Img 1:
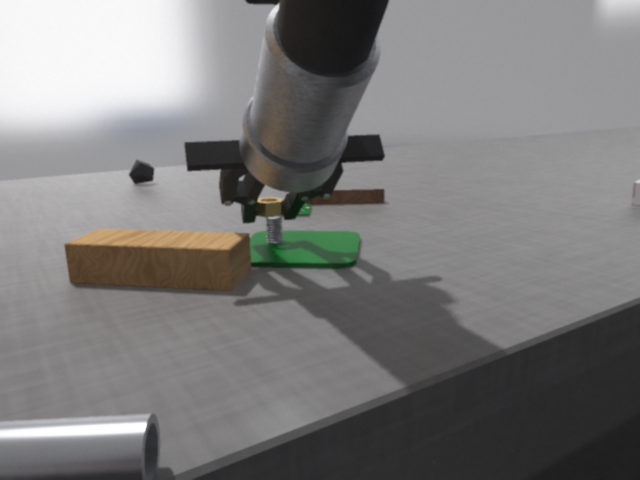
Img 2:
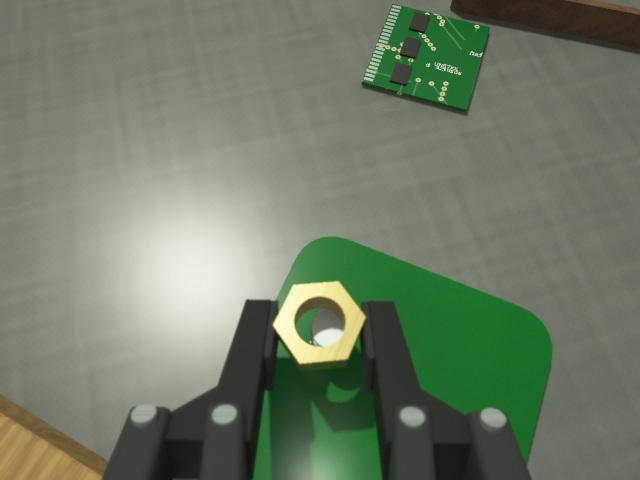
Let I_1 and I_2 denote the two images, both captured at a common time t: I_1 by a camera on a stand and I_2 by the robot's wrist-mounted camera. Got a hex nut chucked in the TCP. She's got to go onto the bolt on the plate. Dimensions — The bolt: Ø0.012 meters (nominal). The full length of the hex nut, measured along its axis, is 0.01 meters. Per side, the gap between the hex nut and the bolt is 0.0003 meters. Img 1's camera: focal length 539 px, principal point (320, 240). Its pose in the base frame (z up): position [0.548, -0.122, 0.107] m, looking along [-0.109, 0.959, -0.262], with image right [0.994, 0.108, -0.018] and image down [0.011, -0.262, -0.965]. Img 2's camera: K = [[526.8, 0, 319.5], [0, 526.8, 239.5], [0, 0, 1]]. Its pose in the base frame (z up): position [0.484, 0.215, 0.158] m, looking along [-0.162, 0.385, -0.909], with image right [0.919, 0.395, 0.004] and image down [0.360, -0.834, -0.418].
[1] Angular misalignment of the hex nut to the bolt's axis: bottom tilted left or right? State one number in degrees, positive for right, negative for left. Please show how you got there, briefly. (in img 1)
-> Bottom at (269, 214)
10 mm back along its center line: (268, 200)
If it were straight, that would be at (268, 200)
The difference has a component of 0.1 px right
At about 1.42 px/mm, that's 0.1 / 1.42 = 0.1 mm
Its rear end leans asin(0.1 / 10) = 1° that way, so its bottom points left
Answer: -1
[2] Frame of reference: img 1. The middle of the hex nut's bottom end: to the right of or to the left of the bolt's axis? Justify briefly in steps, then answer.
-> Bottom at (269, 214), bolt at (273, 216)
Gap along the axis ≈ 2.3 mm
Pushed straight on, it lands at (269, 217)
Its miss has a component of 4.2 px left
Scale that way ≈ 1.4 px/mm
Offset = 4.2 / 1.4 = 3.0 mm
Answer: Left
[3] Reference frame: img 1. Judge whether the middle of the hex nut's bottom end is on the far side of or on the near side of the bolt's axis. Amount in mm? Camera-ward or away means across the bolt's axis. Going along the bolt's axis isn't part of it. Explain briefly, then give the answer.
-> Img 1: bottom at (269, 214), bolt at (273, 216)
Img 2: bottom at (319, 331), bolt at (332, 328)
Let g be the gap along the axis, d the offset away from img 1's camera, and s the offset to the right in img 1
s ≈ -3.0 mm
In img 1 it looks 1.8 mm out along the axis: 0.98 g + 0.22 d = 1.8
In img 2 it looks -1.3 mm out along the axis: 0.26 g + 0.96 d - 0.1 s = -1.3
Solving: g = 2.4 mm, d = -2.3 mm
Answer: Near side, 2.3 mm
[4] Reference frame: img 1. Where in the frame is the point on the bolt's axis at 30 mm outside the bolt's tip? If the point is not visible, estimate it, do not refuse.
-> (272, 174)
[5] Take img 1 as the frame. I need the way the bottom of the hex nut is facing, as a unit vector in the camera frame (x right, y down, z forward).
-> [0.01, 0.96, 0.26]
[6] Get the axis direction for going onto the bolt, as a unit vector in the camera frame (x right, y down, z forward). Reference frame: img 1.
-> [0.02, 0.96, 0.26]
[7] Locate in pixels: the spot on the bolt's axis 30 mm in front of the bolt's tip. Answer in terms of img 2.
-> (335, 290)
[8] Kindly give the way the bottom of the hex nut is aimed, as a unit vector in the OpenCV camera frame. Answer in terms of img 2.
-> [-0.01, 0.41, 0.91]
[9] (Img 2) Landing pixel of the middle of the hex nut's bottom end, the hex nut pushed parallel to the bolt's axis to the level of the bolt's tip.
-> (319, 334)
